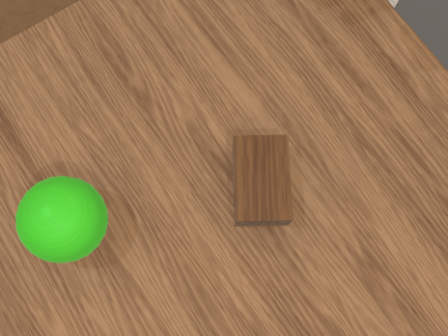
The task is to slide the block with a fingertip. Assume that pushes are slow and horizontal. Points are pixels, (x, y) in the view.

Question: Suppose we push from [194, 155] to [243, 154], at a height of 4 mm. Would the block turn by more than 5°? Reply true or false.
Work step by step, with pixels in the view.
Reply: In the view, it goes mostly right.
The center of mass is at [260, 181].
The push's line passes above the center of mass.
Pushing right, above the center of mass, turns it clockwise.
Answer: true
